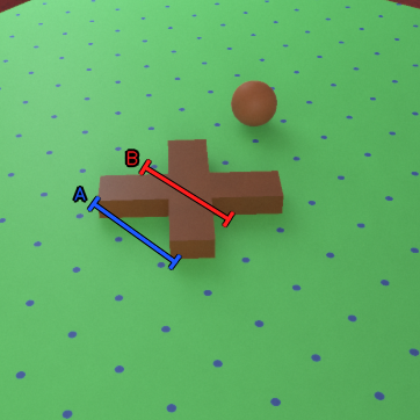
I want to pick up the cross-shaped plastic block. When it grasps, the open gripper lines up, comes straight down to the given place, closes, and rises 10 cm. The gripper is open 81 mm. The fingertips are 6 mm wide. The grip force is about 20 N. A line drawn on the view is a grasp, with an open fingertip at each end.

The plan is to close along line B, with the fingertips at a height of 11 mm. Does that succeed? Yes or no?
Yes
